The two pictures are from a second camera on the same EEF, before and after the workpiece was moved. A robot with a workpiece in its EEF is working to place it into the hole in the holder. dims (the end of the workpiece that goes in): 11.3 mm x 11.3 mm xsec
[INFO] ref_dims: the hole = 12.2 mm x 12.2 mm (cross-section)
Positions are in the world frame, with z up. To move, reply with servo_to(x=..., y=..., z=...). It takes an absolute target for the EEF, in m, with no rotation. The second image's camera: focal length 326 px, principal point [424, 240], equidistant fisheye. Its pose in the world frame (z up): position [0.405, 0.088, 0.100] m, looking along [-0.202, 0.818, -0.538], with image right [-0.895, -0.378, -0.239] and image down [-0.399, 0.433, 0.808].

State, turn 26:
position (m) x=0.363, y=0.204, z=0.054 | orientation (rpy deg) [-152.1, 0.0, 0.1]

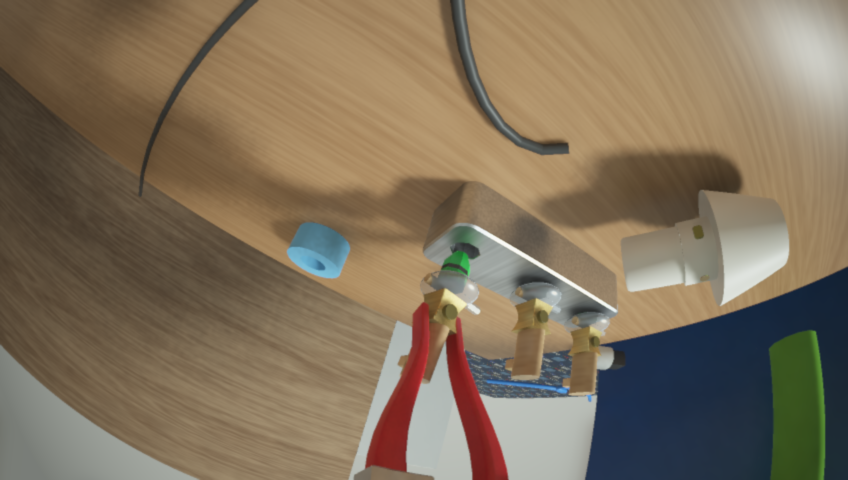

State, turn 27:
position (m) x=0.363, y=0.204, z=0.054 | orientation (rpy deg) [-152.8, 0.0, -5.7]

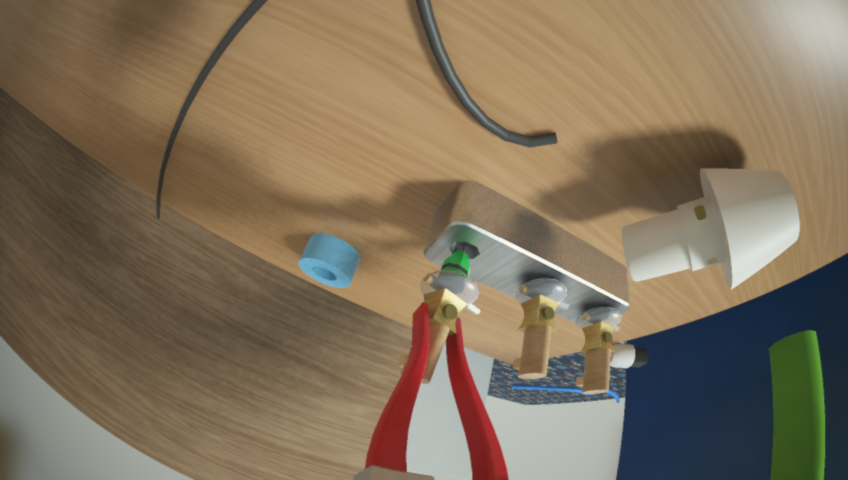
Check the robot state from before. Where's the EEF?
x=0.363, y=0.204, z=0.054
